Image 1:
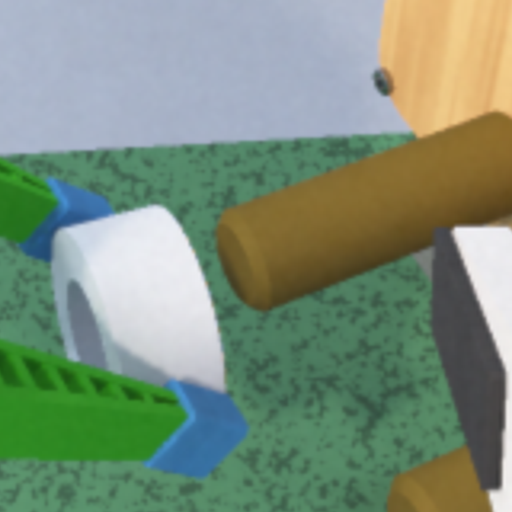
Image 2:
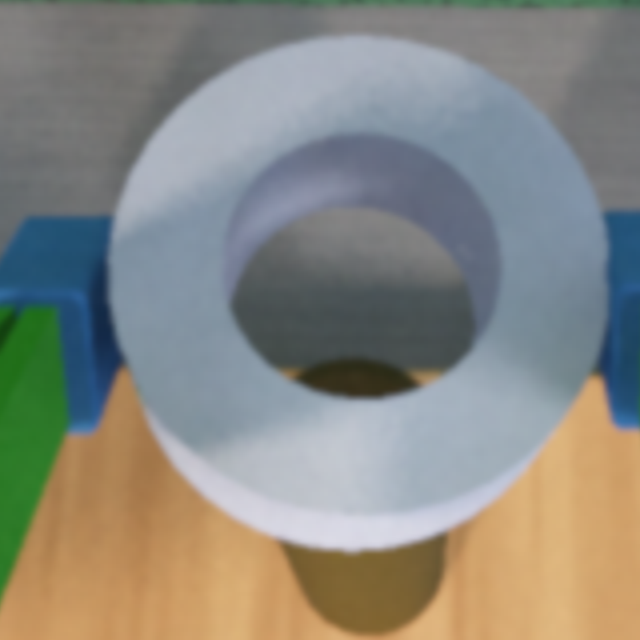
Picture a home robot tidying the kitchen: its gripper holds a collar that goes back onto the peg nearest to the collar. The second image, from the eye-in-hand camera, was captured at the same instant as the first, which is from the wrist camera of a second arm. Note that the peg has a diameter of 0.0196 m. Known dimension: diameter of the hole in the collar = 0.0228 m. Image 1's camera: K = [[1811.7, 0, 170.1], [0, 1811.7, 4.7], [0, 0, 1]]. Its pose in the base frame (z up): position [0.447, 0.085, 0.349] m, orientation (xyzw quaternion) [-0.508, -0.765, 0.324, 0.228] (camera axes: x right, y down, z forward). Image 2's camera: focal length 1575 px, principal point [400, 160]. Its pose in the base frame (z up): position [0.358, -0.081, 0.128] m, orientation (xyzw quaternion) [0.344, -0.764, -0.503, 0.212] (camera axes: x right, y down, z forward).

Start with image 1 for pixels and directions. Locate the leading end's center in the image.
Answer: [182, 314]
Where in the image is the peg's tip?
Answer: [235, 264]
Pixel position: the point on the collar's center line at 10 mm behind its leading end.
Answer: [131, 329]
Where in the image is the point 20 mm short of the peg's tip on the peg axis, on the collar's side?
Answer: [134, 303]
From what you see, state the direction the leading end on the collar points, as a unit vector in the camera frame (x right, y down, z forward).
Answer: [0.93, -0.21, 0.30]
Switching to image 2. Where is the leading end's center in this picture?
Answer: [352, 323]
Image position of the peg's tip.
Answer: [350, 450]
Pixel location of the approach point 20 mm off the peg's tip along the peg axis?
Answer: [340, 394]
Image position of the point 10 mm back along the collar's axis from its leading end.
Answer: [357, 291]
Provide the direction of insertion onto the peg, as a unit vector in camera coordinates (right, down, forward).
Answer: [0.01, 0.41, 0.91]
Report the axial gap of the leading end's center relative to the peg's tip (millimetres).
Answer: 10.0
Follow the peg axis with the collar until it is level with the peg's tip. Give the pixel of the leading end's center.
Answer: [356, 355]
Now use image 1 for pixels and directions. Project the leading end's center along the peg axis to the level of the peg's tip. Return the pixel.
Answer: [232, 295]
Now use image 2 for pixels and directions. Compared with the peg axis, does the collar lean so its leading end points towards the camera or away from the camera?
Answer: away
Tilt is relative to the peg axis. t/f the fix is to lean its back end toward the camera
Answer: false
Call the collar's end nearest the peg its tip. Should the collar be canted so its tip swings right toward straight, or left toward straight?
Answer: Right
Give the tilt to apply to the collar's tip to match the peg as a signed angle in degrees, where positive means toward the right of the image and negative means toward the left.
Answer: +5°
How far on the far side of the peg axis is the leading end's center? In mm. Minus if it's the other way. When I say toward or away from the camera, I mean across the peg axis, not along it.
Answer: +9.2
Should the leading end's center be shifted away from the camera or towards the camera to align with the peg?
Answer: towards
